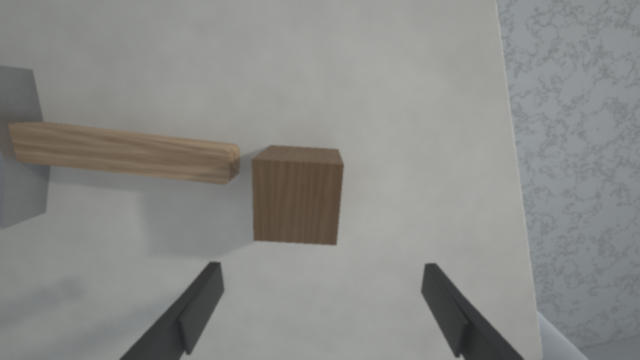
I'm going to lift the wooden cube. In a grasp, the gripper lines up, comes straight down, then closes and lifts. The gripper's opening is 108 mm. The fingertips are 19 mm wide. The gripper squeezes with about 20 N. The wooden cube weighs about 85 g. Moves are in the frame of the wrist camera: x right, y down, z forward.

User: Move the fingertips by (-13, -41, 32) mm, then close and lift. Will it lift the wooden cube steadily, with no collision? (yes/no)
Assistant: yes
